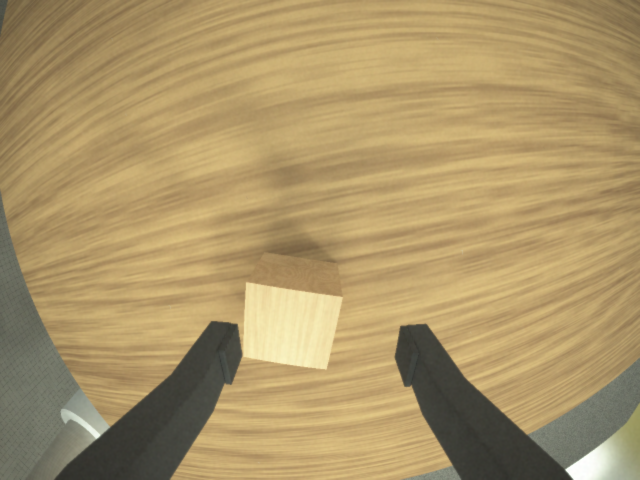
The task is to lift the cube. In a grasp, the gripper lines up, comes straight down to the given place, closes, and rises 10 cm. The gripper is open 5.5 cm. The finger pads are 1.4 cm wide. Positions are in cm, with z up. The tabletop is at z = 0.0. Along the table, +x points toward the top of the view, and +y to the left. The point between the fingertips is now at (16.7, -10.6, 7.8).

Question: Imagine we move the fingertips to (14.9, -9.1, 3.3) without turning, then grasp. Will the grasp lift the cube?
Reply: Yes
